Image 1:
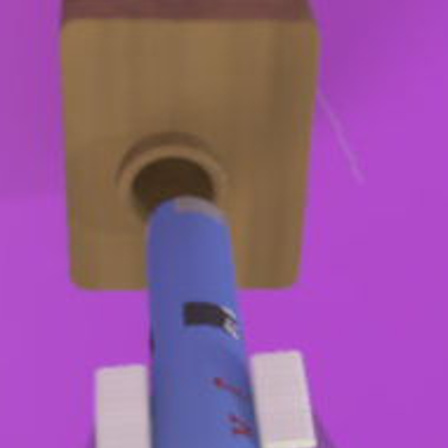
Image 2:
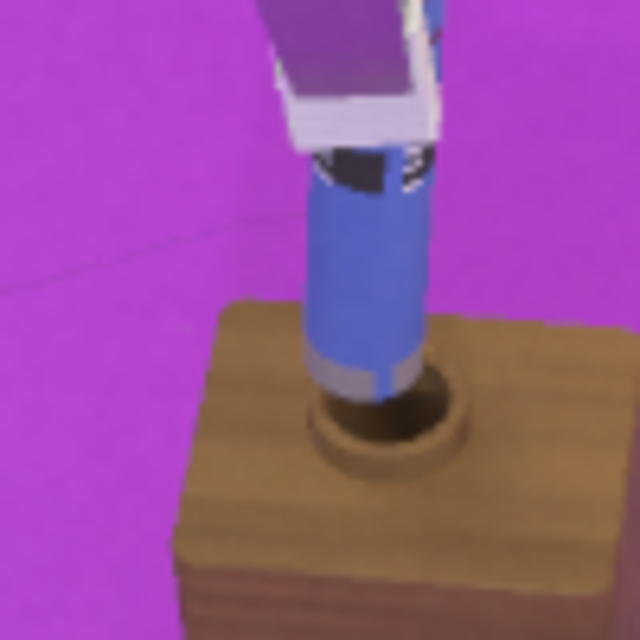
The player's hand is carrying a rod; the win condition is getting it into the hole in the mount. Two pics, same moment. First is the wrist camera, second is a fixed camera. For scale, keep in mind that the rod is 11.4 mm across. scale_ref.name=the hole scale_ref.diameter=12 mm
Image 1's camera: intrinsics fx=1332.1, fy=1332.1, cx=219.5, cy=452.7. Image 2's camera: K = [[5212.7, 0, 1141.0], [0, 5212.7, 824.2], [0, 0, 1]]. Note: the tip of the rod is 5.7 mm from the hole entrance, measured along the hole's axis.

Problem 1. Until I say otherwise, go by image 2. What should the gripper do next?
Tilt the rod's tail end 5° left, pivoting on its tip. Shift the rod 0.0022 m right and 0.0013 m away from the camera. Then push it straight in.
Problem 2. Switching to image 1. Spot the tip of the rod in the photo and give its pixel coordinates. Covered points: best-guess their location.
(186, 230)
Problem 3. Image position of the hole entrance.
(172, 197)
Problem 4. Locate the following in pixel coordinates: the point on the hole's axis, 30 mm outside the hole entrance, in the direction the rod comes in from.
(180, 321)
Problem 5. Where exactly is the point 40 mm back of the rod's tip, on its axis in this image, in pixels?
(200, 388)
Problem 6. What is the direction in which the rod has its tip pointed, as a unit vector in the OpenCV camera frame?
[-0.06, -0.59, 0.81]
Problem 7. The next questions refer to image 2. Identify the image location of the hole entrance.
(388, 393)
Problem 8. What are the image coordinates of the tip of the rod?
(362, 366)
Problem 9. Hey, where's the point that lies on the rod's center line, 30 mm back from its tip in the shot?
(373, 149)
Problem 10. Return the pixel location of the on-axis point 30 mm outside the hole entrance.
(370, 177)
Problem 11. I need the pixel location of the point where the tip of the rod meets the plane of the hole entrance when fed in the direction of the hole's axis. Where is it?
(366, 405)
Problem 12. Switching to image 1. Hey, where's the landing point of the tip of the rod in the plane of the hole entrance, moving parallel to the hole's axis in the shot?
(184, 208)
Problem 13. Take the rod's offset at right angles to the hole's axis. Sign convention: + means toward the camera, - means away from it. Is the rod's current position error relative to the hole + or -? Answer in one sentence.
The error is -.
